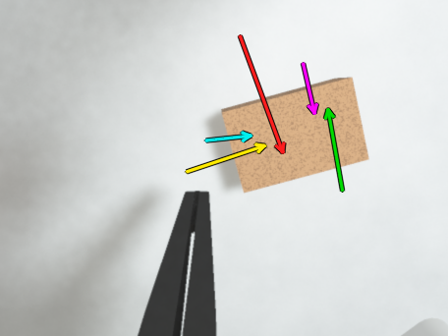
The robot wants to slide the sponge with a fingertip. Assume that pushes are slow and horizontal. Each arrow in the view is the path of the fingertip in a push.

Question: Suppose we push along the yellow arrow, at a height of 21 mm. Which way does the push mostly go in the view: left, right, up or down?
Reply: right

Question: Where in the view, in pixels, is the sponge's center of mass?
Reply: (291, 133)

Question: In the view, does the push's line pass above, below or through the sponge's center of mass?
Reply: Through it

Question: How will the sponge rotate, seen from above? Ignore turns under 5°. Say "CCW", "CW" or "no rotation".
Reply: no rotation
